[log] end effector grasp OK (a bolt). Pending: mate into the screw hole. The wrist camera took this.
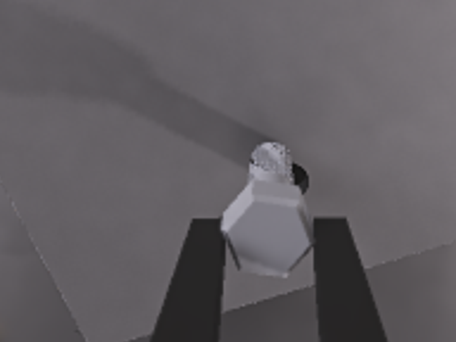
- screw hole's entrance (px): (286, 182)
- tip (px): (271, 161)
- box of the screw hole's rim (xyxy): [264, 162, 309, 201]
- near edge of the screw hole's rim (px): (286, 162)
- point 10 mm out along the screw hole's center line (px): (287, 209)
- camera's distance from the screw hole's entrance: 16.8 cm
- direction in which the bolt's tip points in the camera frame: [-0.02, -0.20, 0.98]
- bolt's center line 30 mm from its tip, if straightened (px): (271, 253)
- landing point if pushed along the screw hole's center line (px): (271, 159)
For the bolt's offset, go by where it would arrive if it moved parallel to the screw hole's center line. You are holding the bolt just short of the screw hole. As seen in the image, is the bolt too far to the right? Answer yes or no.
No
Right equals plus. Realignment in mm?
2.9 mm
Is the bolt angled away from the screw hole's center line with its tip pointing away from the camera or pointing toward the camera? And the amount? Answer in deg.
away, 10°
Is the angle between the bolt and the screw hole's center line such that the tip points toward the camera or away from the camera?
away
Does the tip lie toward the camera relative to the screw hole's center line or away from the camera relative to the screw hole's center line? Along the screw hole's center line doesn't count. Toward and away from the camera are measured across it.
toward
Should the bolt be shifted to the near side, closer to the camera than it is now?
No
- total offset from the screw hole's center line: 5.8 mm
